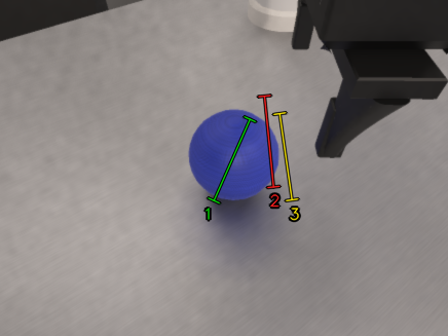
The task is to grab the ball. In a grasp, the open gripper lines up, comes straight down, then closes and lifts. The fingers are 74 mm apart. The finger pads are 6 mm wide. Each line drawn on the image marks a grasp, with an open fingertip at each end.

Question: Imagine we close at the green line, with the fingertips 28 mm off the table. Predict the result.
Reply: It's held firmly, and lifts cleanly.
